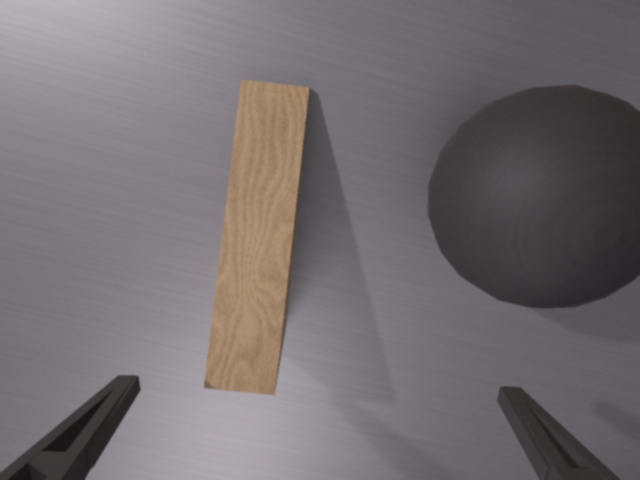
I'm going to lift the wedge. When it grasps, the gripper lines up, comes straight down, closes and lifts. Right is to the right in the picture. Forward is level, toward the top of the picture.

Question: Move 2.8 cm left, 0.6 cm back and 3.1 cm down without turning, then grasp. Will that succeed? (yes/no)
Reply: yes

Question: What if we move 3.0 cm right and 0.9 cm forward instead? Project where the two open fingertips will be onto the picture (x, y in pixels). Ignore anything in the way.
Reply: [242, 356] and [612, 367]

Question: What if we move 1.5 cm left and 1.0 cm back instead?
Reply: [95, 409] and [442, 420]

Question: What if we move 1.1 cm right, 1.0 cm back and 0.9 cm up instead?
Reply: [171, 433] and [545, 444]
